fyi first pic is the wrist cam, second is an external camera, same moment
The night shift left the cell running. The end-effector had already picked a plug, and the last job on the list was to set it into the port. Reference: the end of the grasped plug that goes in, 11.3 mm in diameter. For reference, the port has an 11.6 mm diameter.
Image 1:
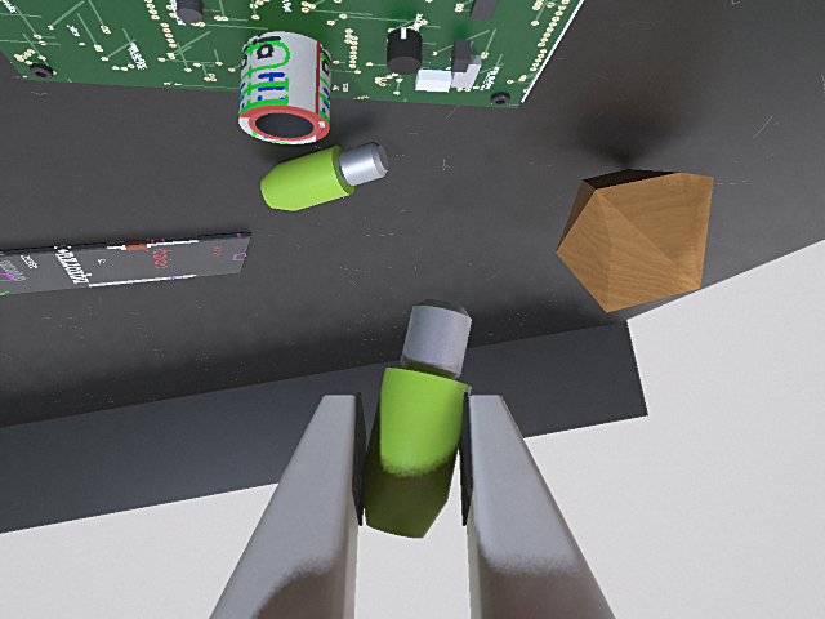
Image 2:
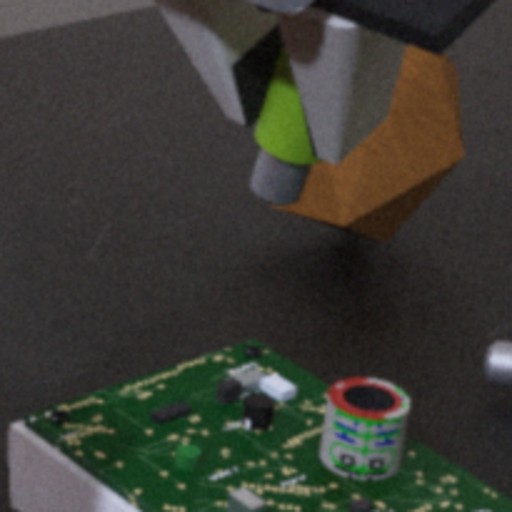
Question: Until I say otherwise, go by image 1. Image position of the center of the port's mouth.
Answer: [284, 125]

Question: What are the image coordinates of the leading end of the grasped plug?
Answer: [443, 305]

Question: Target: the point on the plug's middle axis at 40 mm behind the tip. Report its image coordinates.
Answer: [397, 521]

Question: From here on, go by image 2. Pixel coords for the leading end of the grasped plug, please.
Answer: [273, 195]

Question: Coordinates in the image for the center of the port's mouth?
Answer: [369, 398]

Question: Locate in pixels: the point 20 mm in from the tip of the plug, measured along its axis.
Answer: [299, 119]

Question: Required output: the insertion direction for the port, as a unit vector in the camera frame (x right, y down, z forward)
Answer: [-0.12, 0.91, 0.40]

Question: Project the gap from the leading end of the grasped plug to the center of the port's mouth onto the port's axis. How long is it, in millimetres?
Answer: 36.7 mm

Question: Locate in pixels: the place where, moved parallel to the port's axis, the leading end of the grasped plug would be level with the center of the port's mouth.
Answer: [254, 344]

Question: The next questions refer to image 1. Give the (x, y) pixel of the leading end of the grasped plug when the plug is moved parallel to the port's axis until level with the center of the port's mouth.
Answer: [442, 122]

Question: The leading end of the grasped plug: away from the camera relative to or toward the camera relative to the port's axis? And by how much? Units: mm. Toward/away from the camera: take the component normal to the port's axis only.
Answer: Toward, 3.9 mm

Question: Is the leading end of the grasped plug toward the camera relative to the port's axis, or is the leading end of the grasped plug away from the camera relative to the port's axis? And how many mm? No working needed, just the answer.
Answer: Toward, 3.9 mm

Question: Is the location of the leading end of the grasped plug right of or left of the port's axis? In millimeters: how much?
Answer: Right, 31.2 mm

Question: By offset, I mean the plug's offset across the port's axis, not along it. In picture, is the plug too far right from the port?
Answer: Yes

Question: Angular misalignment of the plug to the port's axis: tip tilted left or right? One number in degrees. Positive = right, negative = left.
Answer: 13

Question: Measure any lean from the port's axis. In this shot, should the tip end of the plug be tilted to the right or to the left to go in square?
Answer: It should be tilted to the left.
